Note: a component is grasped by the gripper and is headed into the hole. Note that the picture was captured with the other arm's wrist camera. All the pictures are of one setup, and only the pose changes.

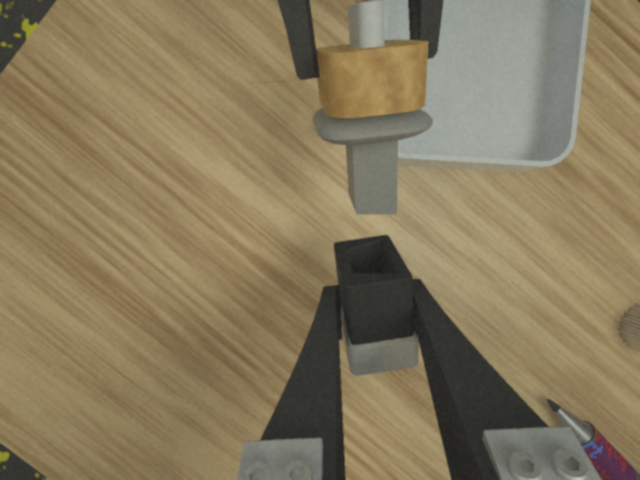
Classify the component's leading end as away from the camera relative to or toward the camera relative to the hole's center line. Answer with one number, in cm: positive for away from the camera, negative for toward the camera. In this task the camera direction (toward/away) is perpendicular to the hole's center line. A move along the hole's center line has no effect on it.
0.29

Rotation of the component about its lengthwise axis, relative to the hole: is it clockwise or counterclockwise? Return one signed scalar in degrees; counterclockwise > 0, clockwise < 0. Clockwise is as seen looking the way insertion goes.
0

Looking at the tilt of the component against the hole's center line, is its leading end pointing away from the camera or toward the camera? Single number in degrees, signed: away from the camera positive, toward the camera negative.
3

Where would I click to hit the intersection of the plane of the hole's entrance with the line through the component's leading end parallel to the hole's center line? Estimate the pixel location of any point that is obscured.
(373, 253)

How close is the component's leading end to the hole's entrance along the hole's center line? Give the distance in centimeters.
2.01 cm

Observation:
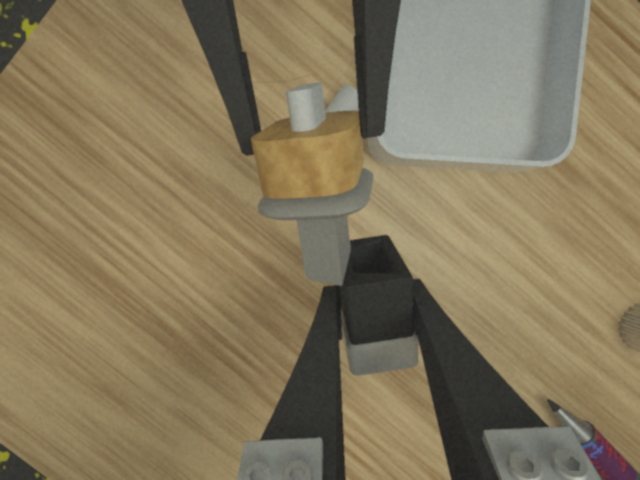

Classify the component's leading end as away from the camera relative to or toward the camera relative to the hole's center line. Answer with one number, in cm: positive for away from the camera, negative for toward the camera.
-0.77

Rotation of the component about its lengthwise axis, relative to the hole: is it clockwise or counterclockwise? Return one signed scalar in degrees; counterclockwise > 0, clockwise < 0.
-15

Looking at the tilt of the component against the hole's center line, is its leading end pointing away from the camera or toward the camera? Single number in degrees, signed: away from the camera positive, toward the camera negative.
0

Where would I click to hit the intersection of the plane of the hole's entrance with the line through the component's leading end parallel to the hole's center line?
(329, 272)

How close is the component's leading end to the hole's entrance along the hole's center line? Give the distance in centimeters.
0.18 cm

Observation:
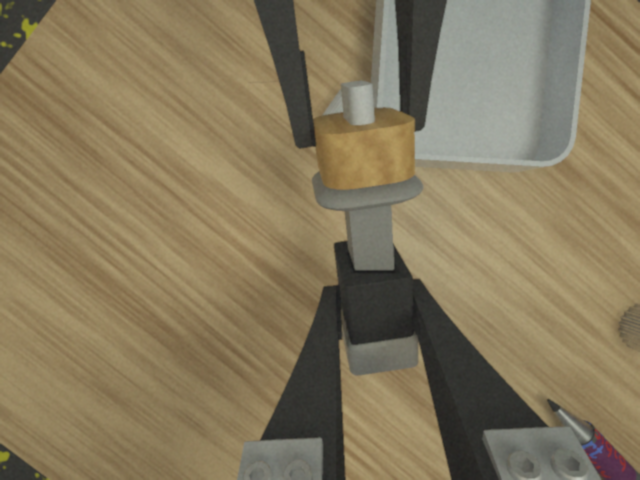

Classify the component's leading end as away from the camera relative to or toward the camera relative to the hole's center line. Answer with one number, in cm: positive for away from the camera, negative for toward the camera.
0.00

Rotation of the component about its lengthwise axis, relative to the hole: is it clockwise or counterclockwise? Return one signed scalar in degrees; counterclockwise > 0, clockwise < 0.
0

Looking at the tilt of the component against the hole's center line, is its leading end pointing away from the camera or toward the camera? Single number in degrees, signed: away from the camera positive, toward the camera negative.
0

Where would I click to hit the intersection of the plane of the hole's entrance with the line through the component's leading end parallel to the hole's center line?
(368, 257)

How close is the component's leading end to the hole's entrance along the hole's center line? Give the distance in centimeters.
0.01 cm

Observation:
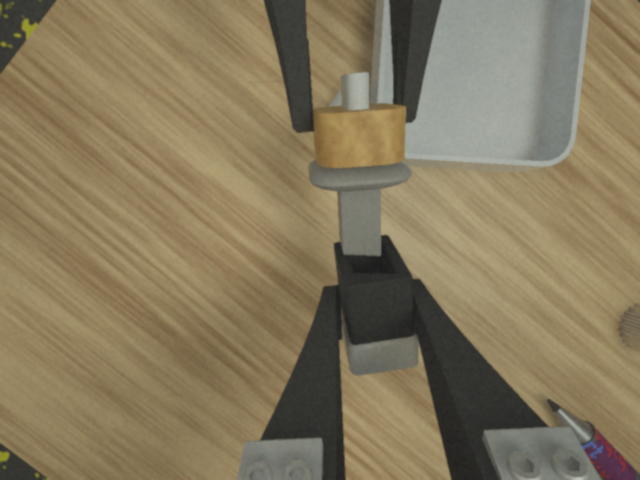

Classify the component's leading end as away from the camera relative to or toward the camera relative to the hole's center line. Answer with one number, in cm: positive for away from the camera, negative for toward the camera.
0.59

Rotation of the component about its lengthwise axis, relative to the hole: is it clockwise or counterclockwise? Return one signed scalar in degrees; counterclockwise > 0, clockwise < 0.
-1

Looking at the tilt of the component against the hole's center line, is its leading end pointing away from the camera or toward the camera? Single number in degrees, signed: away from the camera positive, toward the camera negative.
-4

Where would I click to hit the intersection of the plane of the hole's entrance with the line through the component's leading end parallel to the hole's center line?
(358, 250)

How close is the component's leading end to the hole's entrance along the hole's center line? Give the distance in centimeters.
0.25 cm

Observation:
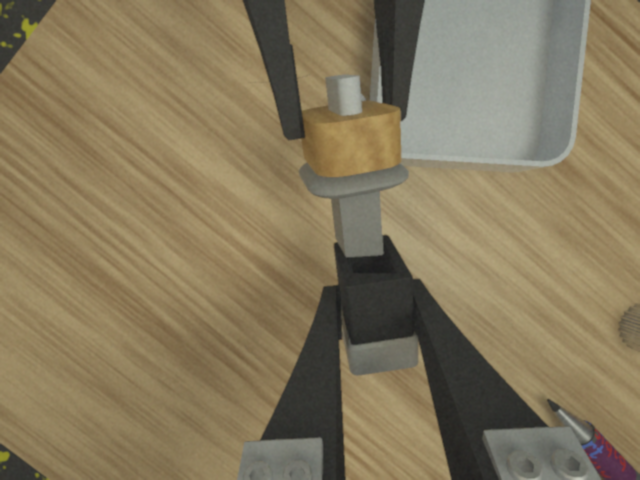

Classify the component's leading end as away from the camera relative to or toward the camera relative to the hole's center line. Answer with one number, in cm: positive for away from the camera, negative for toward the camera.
0.63

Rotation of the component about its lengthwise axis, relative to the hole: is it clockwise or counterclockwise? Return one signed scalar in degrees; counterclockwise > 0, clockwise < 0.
7

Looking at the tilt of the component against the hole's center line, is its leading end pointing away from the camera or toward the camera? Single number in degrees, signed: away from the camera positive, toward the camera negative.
0

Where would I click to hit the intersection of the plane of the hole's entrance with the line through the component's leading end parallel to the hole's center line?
(357, 250)

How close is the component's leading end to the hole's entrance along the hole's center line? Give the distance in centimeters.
0.23 cm

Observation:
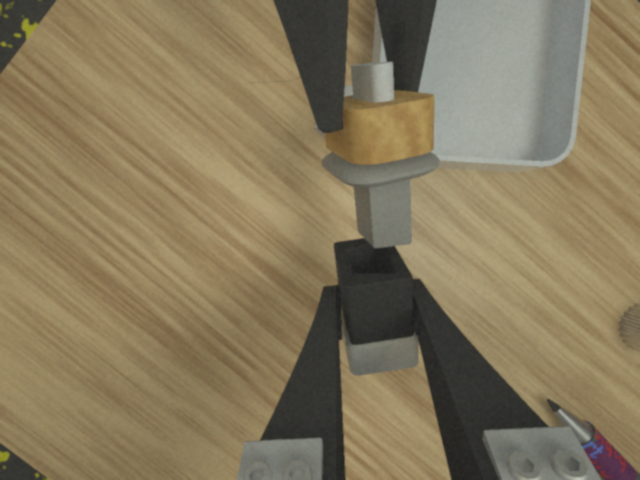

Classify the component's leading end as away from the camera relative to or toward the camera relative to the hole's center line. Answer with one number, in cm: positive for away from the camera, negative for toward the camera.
0.76

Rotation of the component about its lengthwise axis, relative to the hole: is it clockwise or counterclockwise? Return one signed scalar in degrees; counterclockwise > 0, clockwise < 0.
12

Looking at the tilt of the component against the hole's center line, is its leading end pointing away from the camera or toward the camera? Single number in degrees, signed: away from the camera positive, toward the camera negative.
0

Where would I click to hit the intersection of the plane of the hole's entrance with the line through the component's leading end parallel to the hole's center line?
(381, 247)

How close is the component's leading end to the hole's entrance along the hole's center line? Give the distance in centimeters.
0.46 cm

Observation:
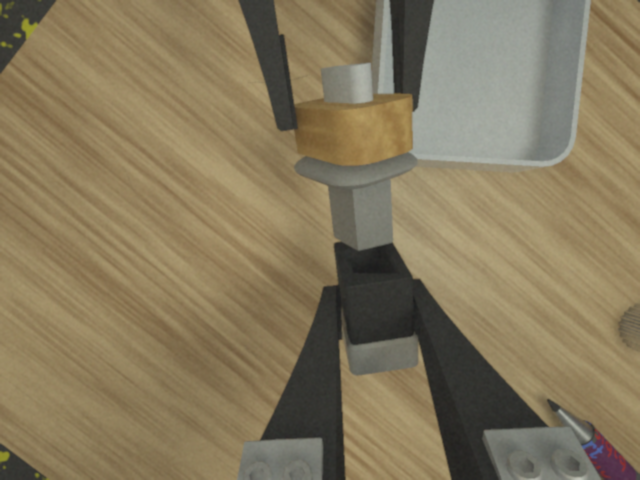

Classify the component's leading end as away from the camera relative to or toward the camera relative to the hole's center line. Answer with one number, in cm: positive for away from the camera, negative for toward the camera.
0.59

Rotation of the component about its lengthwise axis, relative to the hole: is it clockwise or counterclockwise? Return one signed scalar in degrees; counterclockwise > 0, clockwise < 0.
27

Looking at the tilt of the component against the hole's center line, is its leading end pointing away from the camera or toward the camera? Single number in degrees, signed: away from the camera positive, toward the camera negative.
0

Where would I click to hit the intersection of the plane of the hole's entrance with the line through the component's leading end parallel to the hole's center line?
(360, 250)

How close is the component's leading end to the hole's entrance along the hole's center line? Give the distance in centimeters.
0.52 cm

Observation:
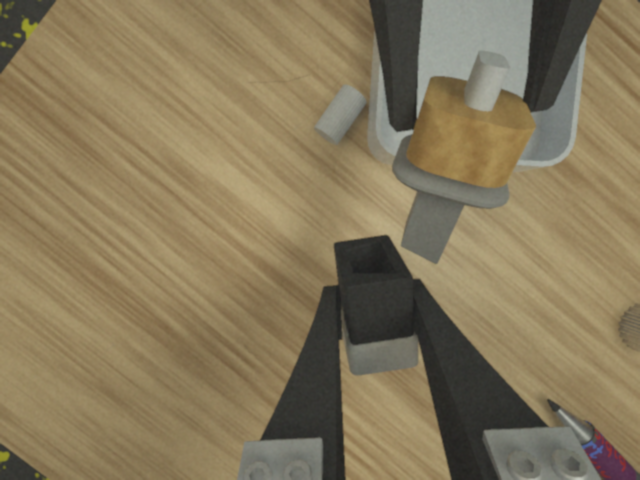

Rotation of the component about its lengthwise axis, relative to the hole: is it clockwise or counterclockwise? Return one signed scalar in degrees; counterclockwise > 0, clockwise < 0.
-22

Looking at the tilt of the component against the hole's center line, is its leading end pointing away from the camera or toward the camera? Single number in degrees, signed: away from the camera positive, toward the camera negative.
9

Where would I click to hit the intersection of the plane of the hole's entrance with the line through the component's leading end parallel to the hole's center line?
(420, 255)

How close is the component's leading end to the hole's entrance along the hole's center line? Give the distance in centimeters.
0.60 cm
